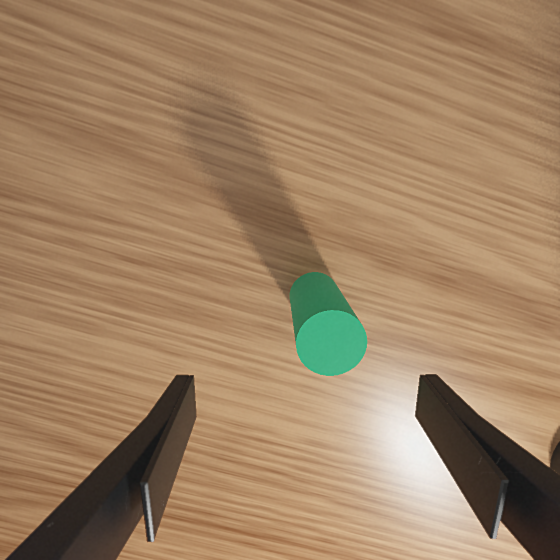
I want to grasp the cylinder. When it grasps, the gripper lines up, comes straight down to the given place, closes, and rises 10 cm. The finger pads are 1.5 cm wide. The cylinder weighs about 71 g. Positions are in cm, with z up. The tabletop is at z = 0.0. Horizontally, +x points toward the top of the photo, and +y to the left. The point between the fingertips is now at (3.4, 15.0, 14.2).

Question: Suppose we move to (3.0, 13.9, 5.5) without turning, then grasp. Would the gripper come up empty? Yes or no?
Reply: No

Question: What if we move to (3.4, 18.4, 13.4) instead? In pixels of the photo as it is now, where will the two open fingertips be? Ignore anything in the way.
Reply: (94, 383) and (303, 383)

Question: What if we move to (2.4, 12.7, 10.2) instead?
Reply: (270, 362) and (429, 362)

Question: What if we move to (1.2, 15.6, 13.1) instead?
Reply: (188, 433) and (381, 432)

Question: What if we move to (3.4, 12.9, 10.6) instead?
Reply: (265, 345) and (431, 345)

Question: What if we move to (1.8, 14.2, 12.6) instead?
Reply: (229, 408) and (416, 407)
